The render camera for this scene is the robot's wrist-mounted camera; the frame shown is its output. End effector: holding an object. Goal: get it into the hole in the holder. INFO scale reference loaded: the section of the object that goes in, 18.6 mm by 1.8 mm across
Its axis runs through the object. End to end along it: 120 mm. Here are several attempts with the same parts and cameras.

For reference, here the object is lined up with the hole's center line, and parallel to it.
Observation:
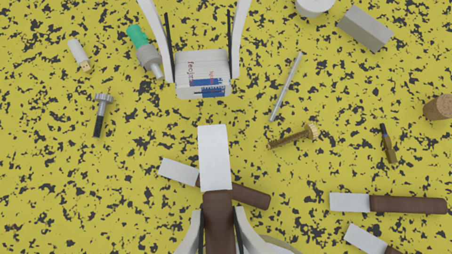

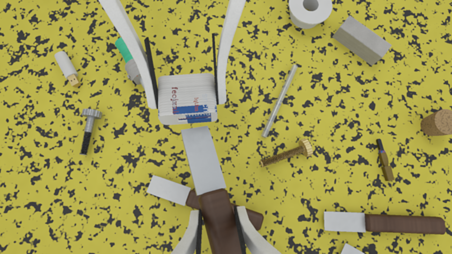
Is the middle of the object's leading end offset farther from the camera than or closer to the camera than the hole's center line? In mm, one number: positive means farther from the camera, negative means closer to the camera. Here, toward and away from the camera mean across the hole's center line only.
2.5

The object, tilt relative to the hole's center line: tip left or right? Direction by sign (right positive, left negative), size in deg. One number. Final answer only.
-11

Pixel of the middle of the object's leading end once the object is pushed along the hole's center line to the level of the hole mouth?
x=193, y=120

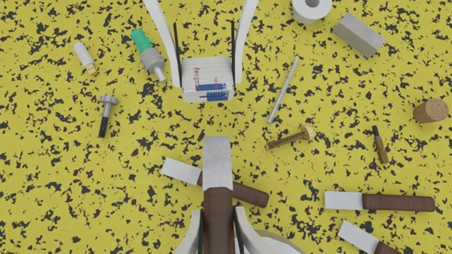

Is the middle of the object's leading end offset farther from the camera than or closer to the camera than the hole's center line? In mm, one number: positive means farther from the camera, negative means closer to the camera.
6.2

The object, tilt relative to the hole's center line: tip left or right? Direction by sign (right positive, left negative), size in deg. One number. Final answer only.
2

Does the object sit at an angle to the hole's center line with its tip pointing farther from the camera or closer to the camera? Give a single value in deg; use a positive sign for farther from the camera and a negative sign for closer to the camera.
20

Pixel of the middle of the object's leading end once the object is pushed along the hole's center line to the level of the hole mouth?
x=213, y=100

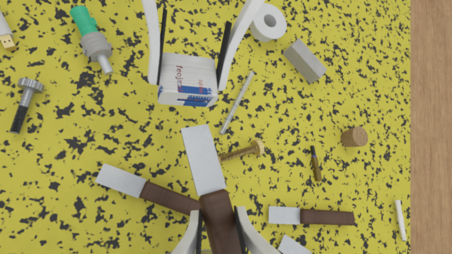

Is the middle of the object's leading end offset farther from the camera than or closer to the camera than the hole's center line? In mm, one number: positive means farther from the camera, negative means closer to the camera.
2.5

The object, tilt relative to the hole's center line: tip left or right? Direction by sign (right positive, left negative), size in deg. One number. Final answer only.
-11

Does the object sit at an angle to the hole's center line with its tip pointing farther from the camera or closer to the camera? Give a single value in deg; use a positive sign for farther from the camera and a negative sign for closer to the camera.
-4

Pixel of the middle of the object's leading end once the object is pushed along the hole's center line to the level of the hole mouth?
x=193, y=103

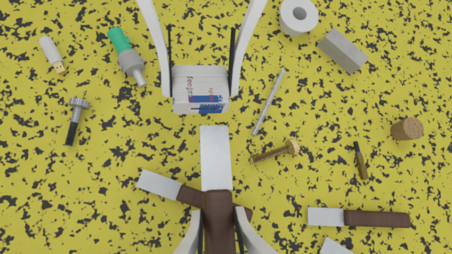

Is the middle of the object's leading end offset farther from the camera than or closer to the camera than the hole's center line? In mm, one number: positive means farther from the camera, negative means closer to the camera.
3.2

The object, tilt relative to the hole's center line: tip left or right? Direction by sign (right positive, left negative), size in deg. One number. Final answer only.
1

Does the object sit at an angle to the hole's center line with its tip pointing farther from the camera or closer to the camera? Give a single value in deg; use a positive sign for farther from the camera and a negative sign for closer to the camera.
2

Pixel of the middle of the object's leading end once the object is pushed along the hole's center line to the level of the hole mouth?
x=212, y=110

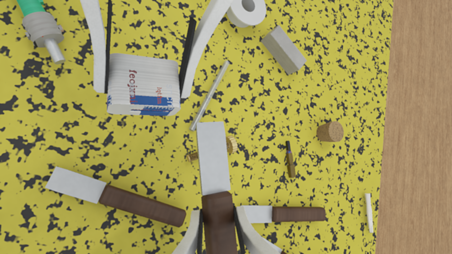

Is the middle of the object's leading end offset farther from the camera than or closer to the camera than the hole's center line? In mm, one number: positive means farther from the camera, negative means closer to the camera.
10.7

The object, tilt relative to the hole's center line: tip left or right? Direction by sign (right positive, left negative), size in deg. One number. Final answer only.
-1

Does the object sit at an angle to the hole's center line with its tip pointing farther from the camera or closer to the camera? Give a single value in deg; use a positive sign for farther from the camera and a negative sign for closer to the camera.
-8

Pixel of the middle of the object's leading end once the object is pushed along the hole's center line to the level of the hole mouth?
x=209, y=113

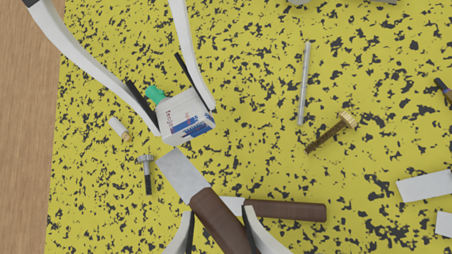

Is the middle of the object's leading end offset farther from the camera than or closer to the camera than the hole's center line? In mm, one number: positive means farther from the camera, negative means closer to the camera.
12.1

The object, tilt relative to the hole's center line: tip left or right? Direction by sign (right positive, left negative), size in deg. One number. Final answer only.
-21

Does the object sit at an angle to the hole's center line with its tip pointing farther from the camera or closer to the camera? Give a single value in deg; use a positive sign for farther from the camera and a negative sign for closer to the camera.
17

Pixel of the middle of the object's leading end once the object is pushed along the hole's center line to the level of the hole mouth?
x=164, y=147

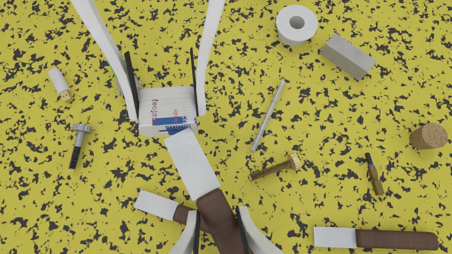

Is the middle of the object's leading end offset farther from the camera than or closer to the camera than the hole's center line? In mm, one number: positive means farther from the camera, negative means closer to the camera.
-4.6

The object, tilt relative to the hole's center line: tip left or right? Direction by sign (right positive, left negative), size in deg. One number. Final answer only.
-24

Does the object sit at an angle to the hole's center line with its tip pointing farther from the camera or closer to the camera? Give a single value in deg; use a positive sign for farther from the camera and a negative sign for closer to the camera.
-3

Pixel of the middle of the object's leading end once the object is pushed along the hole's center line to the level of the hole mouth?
x=176, y=128
